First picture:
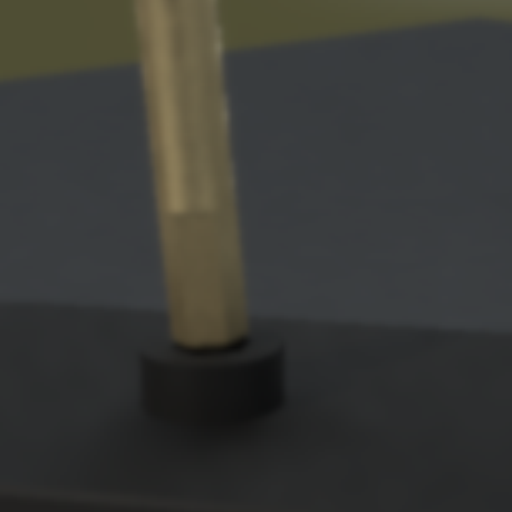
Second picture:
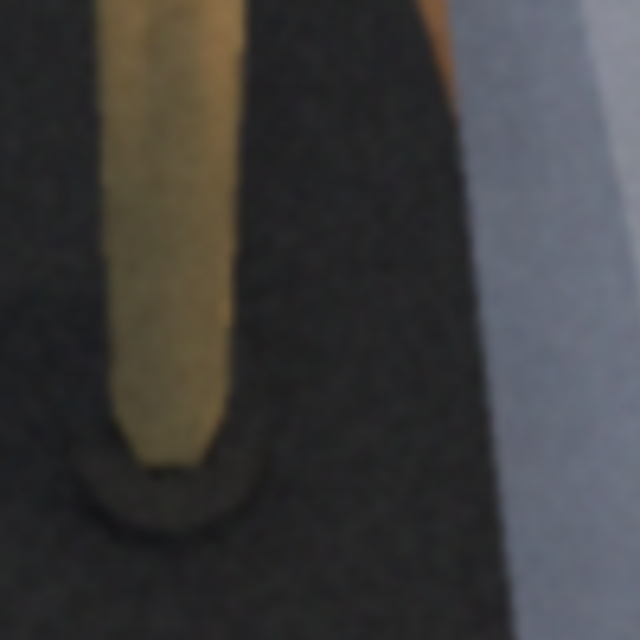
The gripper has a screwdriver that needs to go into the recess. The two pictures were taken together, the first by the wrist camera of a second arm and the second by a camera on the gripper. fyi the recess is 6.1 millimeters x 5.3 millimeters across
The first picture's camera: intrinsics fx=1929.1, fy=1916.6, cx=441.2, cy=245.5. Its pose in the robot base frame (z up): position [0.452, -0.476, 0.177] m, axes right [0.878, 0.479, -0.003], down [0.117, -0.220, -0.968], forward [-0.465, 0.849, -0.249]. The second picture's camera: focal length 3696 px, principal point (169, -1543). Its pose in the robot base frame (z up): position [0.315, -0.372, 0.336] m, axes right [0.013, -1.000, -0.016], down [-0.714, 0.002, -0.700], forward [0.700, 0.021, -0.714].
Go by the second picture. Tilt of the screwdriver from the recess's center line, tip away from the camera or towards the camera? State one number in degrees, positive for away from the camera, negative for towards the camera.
+4.0
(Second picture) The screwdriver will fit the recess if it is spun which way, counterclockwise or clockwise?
counterclockwise
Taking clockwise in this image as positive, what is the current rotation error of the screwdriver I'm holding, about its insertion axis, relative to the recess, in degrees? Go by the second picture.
+14.8°
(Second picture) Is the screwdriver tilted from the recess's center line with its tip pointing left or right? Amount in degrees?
0.7 degrees left
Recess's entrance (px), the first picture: (211, 343)
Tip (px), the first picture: (211, 339)
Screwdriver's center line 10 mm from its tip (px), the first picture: (196, 204)
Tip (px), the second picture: (169, 413)
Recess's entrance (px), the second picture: (169, 414)
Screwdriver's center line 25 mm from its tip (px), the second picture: (169, 276)
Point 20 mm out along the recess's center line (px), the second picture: (162, 275)
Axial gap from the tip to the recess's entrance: 0.3 mm
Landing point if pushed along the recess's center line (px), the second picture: (169, 415)
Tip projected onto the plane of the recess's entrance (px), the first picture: (211, 343)
